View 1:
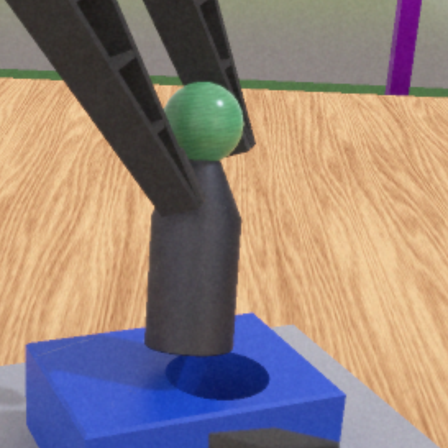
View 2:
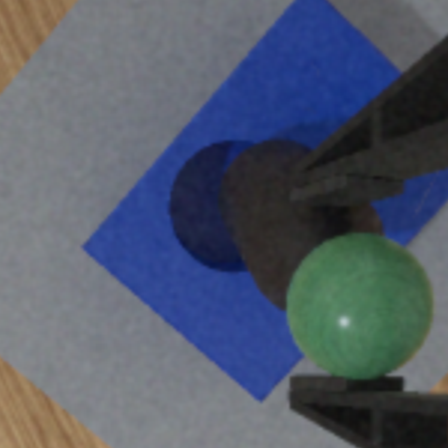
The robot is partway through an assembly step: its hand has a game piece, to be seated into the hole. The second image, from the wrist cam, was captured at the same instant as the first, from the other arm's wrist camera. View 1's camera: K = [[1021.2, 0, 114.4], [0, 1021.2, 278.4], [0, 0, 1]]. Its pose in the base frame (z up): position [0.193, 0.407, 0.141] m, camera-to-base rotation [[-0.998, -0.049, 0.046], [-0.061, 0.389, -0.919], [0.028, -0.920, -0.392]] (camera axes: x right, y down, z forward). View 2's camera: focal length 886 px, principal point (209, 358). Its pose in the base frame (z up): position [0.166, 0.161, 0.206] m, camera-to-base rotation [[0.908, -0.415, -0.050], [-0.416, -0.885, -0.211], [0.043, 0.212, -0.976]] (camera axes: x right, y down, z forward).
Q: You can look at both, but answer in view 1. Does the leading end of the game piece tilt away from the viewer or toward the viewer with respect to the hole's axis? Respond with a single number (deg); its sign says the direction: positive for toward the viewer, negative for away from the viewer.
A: 14.8
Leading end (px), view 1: (188, 347)
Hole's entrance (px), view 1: (217, 374)
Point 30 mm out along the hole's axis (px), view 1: (224, 278)
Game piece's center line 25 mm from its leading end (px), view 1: (193, 260)
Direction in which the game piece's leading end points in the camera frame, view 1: [-0.05, 0.99, 0.14]
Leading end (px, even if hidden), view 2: (275, 196)
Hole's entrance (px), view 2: (234, 207)
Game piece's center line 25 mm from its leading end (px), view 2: (302, 231)
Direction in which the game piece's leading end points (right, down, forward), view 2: [-0.14, -0.43, 0.89]
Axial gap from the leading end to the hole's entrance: 8 mm
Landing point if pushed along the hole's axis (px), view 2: (271, 195)
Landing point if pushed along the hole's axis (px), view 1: (187, 370)
